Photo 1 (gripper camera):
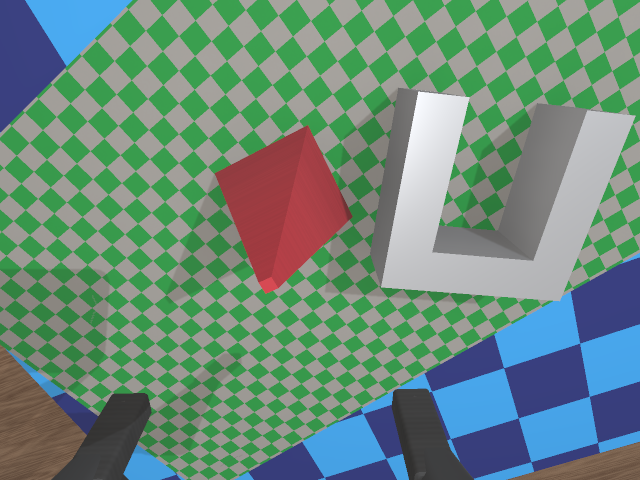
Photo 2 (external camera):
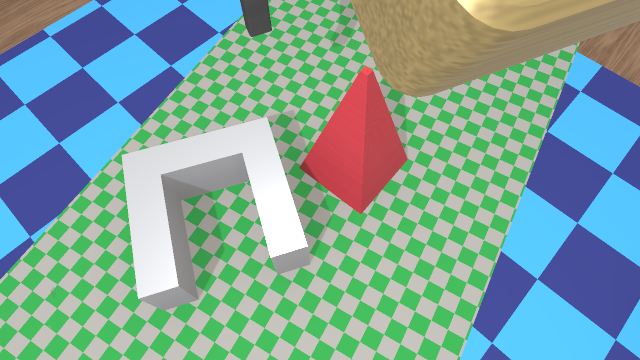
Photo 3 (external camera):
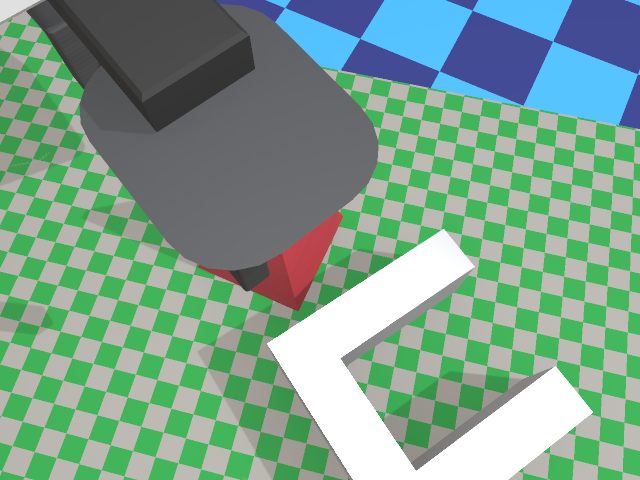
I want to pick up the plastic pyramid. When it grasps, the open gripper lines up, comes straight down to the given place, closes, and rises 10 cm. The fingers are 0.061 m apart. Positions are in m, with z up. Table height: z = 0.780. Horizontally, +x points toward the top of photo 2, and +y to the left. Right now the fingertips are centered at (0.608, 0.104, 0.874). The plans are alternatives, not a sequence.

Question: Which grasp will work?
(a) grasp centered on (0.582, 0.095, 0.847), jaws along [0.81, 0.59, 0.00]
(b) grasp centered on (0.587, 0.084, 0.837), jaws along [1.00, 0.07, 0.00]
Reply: (a)

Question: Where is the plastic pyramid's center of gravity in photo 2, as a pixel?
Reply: (356, 144)
